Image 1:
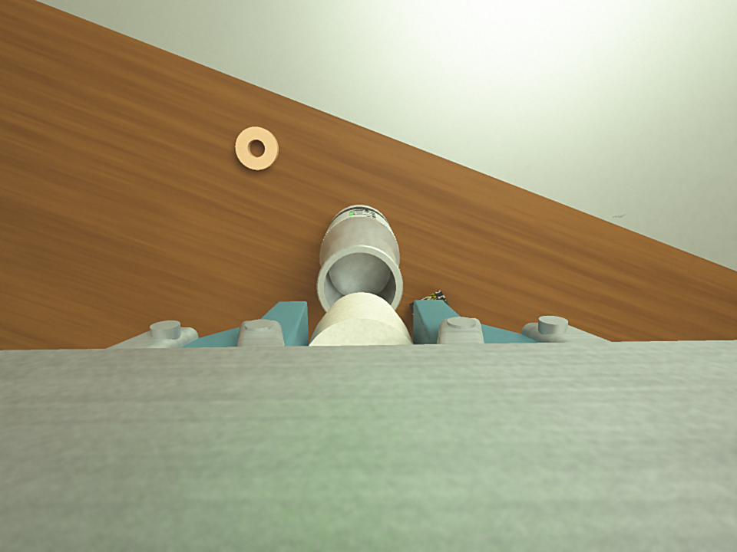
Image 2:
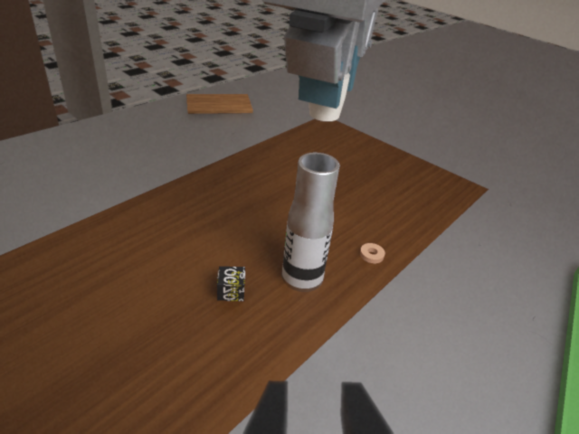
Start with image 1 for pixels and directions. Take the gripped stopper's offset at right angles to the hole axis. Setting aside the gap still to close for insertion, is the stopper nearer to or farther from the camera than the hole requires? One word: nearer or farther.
farther
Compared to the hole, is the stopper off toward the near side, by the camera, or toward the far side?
Toward the far side, 1.1 mm.
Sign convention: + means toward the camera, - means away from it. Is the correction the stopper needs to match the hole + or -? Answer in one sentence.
The correction is +.
